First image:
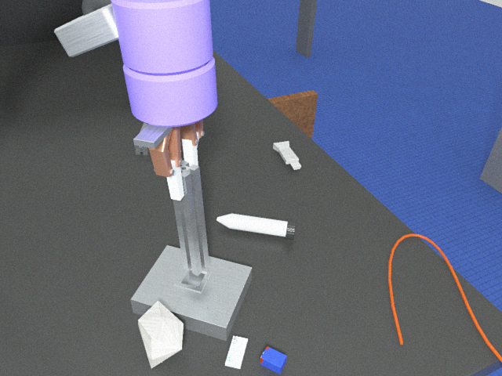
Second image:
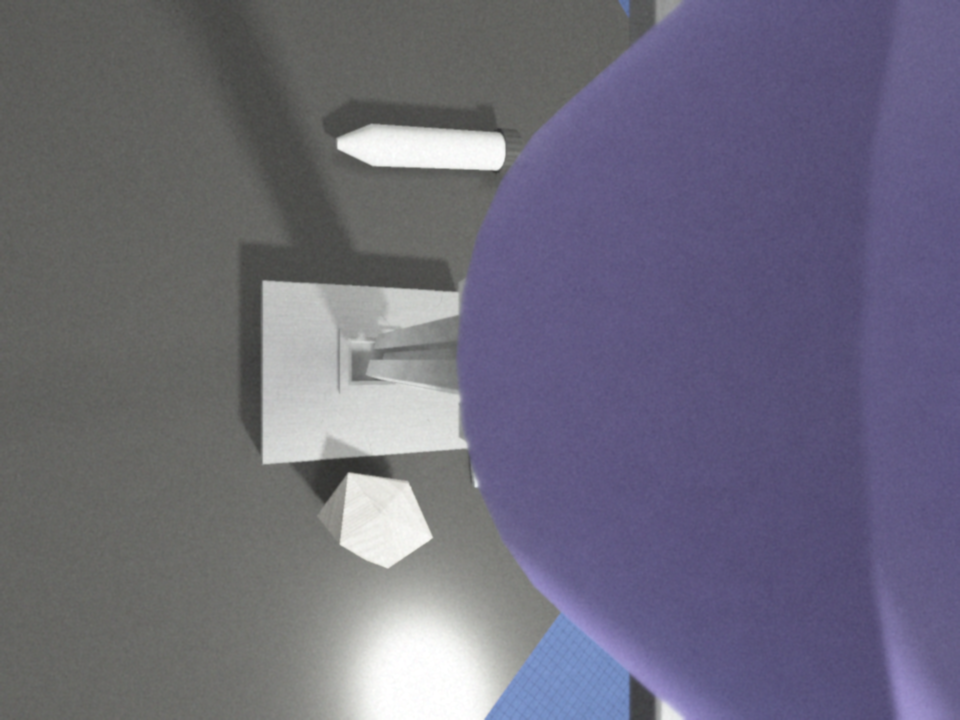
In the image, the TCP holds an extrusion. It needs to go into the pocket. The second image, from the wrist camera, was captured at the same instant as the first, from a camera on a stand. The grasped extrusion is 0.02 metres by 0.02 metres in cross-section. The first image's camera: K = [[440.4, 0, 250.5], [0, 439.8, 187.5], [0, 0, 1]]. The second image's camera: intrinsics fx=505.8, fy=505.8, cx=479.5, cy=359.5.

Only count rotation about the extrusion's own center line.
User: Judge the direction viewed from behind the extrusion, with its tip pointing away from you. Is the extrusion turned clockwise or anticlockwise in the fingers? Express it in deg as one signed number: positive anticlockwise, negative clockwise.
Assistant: -17
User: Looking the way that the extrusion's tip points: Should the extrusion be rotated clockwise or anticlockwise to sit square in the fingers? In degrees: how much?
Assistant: anticlockwise, 17 degrees
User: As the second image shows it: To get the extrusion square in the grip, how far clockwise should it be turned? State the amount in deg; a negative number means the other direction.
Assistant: -17
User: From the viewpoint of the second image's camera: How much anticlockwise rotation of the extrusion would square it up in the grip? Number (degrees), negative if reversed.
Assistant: 17
